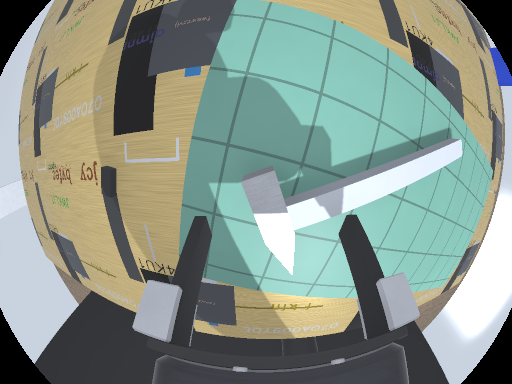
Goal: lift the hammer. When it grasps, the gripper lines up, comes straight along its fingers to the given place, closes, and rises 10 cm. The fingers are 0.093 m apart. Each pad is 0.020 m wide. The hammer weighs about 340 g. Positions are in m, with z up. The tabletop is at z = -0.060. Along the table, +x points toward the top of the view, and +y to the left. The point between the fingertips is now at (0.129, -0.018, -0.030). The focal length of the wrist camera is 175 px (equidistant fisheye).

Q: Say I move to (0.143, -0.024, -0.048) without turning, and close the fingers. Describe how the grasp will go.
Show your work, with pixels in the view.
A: Open fingertips: (221, 198) and (342, 198)
Their height above the table: 0.012 m
Way in: a finger hits the hammer at (343, 212).
Answer: A finger hits the hammer on the way in.

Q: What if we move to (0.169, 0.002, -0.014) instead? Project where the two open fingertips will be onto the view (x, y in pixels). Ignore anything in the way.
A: (162, 174) and (331, 172)

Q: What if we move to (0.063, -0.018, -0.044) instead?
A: (222, 280) and (320, 278)

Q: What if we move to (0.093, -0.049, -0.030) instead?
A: (254, 267) and (364, 259)

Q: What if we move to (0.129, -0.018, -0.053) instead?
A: (217, 212) and (331, 211)
